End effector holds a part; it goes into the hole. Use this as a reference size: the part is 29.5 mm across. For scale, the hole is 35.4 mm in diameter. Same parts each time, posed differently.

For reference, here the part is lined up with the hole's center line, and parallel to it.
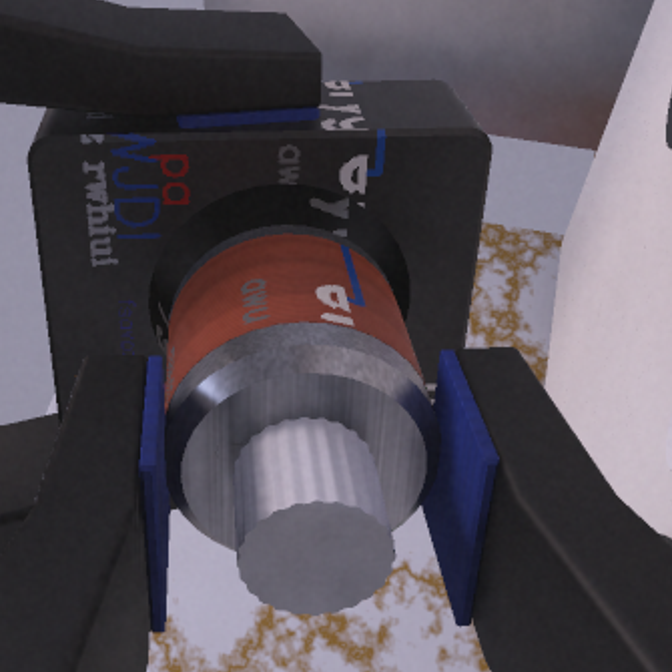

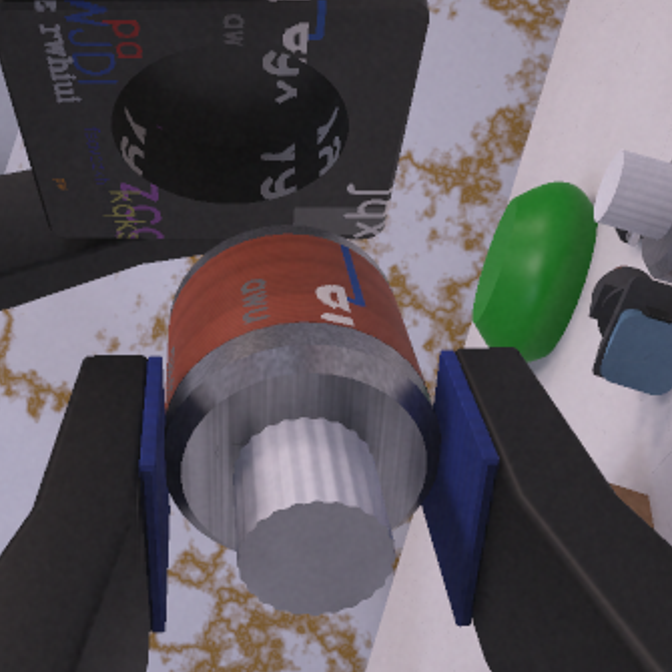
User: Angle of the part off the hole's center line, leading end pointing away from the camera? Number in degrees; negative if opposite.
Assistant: 28
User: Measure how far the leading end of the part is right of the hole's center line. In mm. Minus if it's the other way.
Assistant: 7.3
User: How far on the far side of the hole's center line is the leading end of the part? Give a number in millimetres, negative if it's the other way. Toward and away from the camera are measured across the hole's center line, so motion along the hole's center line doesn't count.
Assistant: 0.5
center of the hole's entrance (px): [229, 132]

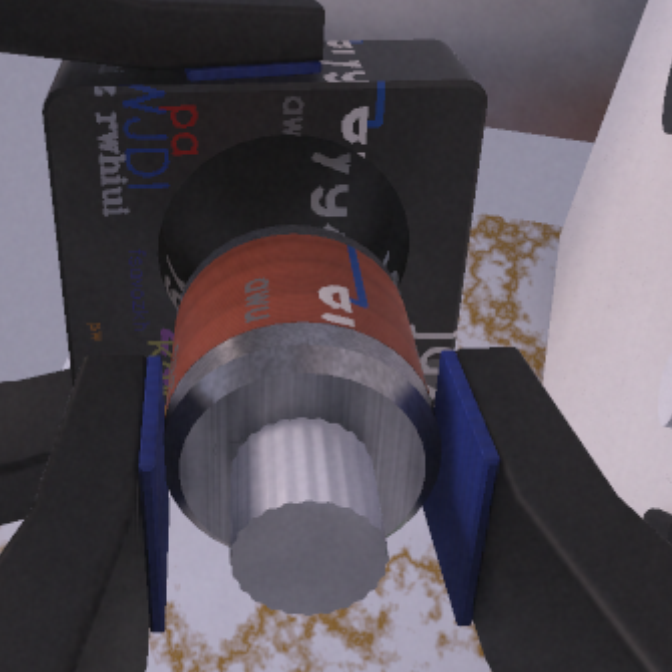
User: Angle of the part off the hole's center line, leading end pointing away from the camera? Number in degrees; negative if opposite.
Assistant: 0
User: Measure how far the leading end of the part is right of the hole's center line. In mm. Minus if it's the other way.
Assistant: -0.7
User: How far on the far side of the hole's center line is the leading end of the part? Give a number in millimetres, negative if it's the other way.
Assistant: 3.4
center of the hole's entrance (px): [283, 253]

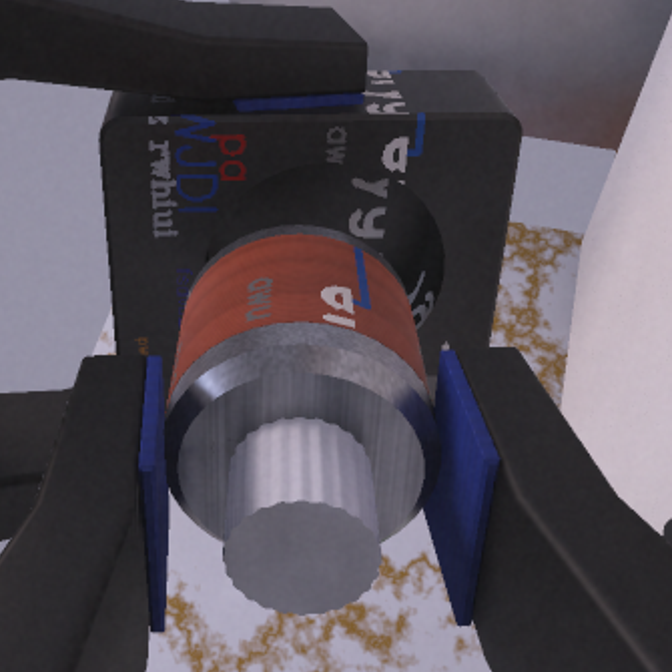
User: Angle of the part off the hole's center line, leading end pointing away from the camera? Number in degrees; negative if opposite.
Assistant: 1
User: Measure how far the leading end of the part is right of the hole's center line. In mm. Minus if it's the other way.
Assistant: -4.8
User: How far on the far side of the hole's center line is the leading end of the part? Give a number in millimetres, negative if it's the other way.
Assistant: -3.1
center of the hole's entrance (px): [324, 274]
